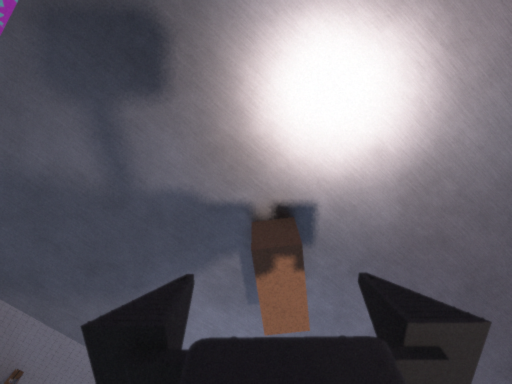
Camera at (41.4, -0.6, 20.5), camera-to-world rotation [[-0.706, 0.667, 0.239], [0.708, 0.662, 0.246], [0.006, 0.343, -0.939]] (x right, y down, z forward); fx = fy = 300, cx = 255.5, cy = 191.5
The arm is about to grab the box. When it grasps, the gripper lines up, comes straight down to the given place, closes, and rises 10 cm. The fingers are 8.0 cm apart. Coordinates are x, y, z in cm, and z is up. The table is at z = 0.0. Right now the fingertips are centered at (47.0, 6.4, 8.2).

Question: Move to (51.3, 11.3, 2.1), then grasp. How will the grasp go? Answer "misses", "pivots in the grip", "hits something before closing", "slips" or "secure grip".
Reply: secure grip

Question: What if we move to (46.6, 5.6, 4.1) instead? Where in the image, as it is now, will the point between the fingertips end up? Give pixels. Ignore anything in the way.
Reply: (266, 223)

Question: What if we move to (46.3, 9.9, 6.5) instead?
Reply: (326, 288)

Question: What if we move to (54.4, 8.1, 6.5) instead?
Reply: (206, 350)

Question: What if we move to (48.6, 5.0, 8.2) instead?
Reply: (233, 280)
